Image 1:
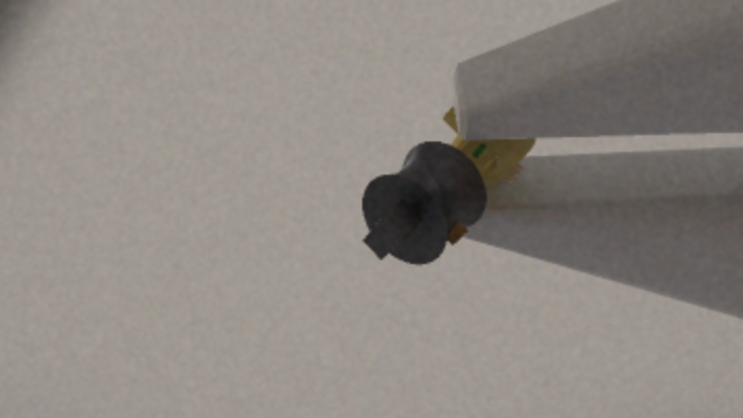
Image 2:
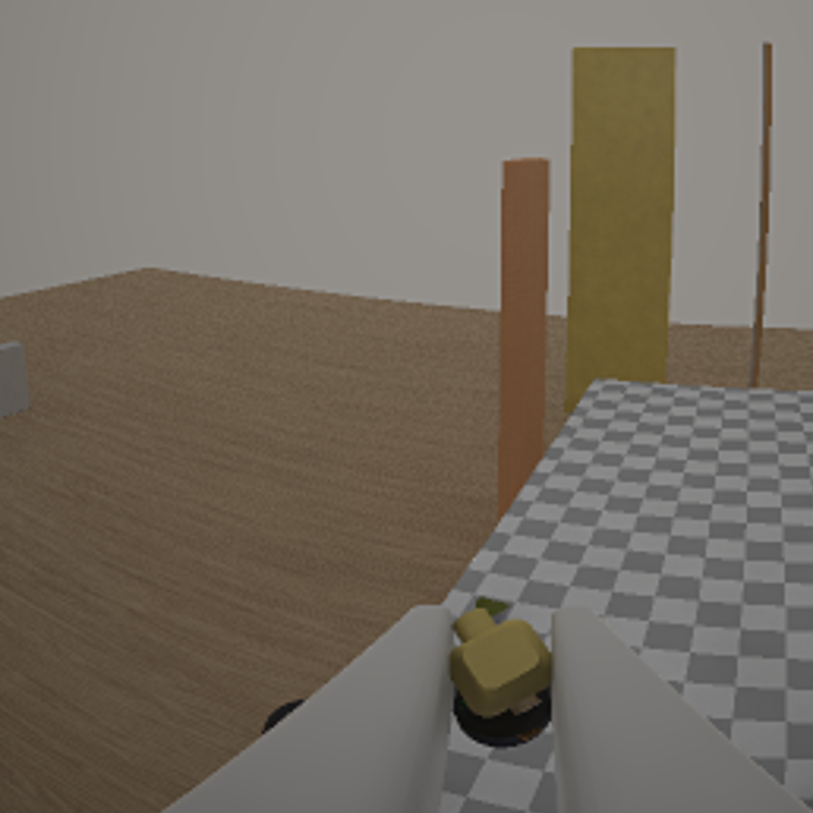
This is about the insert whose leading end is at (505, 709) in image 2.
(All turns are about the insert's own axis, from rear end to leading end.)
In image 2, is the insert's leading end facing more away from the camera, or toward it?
Away
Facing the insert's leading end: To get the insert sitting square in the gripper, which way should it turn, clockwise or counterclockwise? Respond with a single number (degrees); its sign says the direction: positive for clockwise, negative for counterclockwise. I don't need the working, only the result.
-32
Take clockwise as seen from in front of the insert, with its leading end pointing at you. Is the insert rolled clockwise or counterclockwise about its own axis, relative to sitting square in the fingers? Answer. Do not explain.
Clockwise
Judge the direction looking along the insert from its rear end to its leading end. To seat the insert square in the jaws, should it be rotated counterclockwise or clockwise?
Clockwise
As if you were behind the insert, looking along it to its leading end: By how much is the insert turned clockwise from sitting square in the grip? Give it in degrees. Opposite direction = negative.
-32
